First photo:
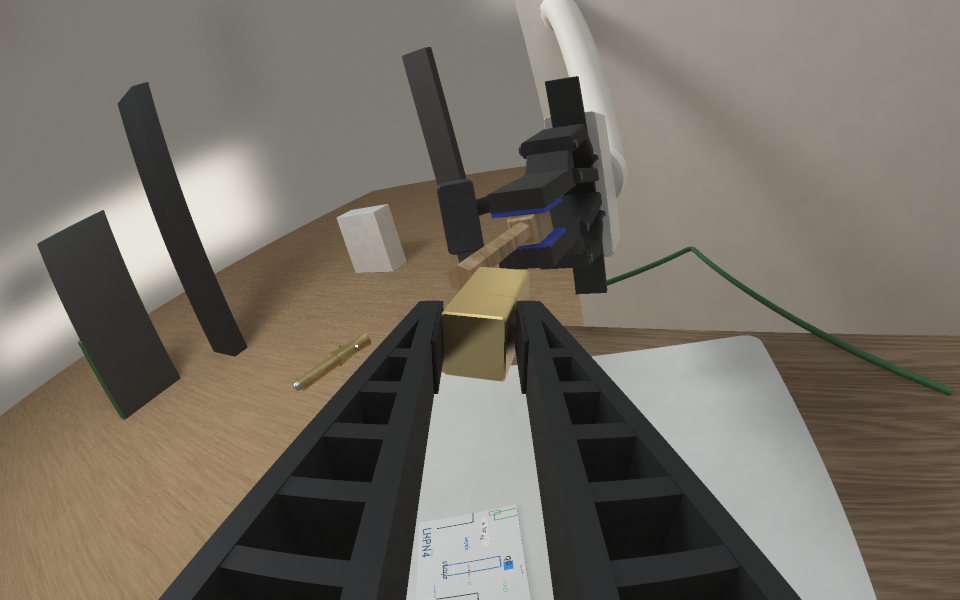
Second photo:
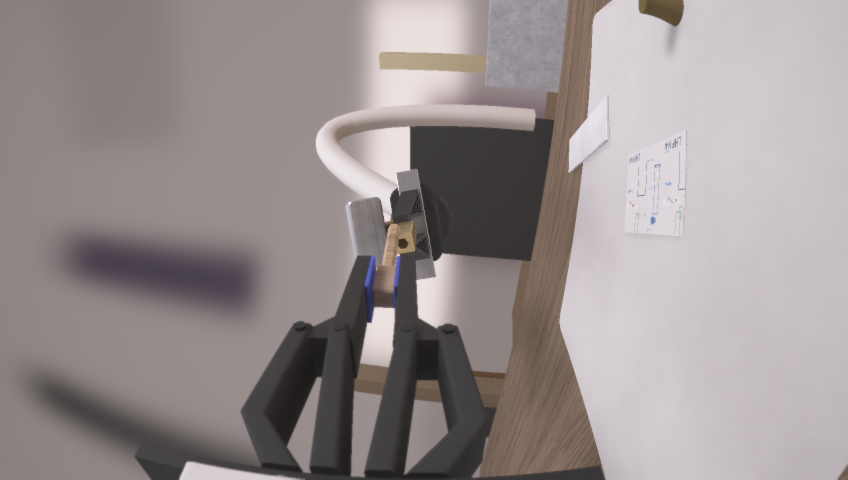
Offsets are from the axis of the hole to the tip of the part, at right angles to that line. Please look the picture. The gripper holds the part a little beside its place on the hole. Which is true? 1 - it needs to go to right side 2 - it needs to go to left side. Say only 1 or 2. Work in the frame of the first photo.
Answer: 1

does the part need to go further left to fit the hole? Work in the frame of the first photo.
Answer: no

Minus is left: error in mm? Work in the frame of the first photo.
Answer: -11.1 mm

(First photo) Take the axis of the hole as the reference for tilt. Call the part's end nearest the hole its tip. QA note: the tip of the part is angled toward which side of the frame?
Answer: Left

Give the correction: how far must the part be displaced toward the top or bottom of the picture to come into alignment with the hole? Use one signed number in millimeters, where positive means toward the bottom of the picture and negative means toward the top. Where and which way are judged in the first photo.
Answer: +3.0 mm

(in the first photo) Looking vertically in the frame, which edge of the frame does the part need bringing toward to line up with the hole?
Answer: The bottom edge
